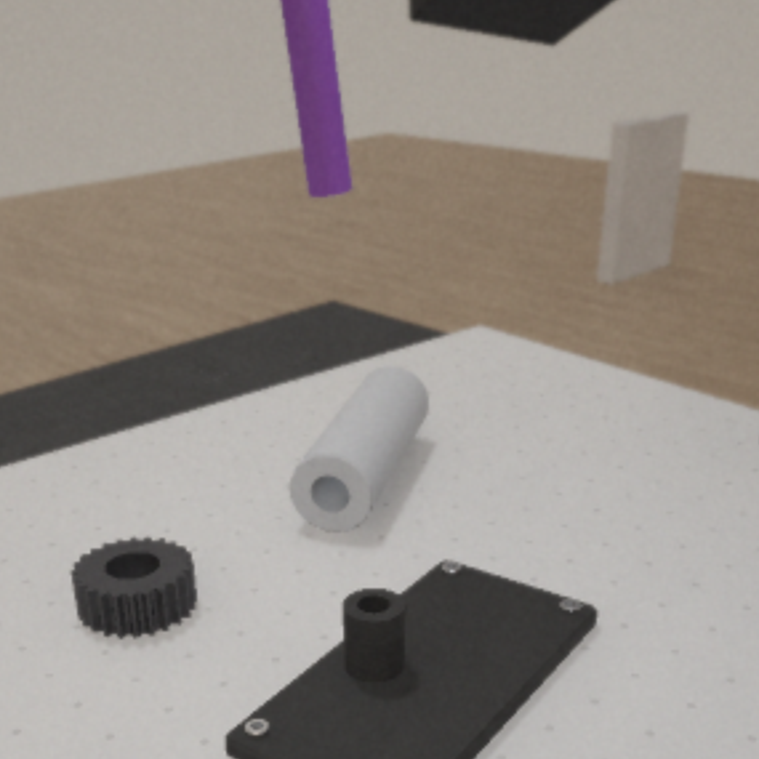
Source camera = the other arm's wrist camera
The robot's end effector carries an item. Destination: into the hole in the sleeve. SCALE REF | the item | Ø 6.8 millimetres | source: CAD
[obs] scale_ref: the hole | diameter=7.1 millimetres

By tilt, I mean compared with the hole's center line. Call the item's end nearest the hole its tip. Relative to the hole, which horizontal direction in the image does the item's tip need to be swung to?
Left

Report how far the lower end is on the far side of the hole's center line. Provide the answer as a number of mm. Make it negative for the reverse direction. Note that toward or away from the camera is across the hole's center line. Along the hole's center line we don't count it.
-18.5

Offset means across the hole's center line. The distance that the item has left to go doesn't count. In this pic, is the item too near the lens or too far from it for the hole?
Too near

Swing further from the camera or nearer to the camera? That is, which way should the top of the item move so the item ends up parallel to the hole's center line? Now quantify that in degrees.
further, 1.0°

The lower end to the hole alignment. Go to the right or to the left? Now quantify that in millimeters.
right, 6.8 mm

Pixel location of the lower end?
(330, 191)

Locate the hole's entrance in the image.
(373, 604)

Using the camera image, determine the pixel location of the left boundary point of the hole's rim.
(357, 604)

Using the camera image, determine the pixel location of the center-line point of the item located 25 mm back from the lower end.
(306, 12)

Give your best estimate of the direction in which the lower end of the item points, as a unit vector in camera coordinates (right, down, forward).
[0.14, 0.85, 0.50]

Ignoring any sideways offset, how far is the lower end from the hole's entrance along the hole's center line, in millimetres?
87.3 mm

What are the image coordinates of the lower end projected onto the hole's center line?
(371, 169)

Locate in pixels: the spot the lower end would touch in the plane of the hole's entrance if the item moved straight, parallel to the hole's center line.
(341, 654)
